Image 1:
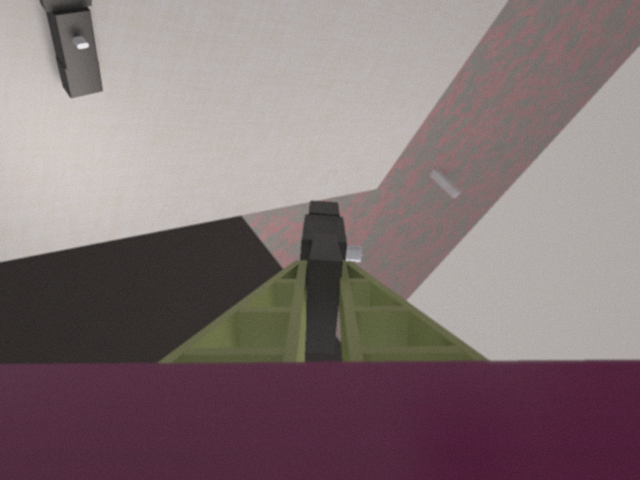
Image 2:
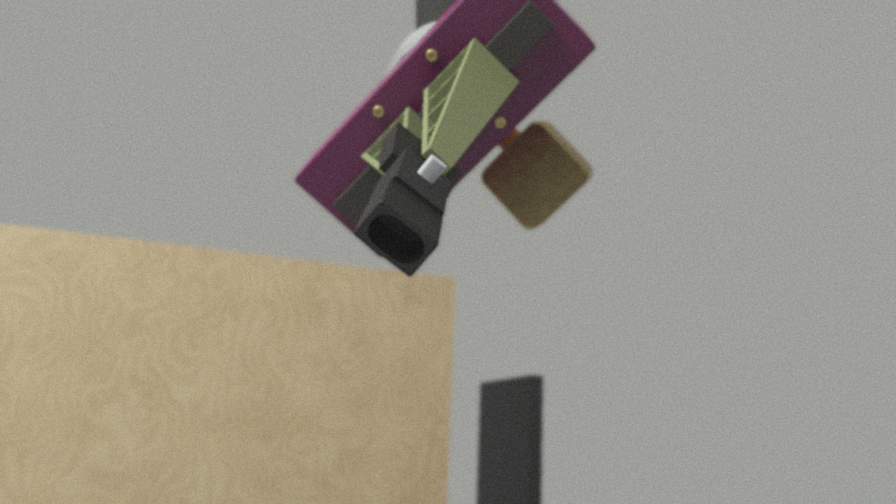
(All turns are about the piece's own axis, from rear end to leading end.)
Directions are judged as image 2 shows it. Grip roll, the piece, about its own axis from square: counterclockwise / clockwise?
counterclockwise

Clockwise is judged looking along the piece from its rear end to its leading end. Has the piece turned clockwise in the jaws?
yes

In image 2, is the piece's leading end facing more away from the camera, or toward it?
toward

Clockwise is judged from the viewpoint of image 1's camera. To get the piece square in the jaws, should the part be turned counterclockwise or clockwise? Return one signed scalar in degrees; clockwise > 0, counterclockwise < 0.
-4.9

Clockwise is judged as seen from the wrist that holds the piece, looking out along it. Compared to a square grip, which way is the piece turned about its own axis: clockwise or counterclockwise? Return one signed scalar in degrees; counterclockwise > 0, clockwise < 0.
-4.9
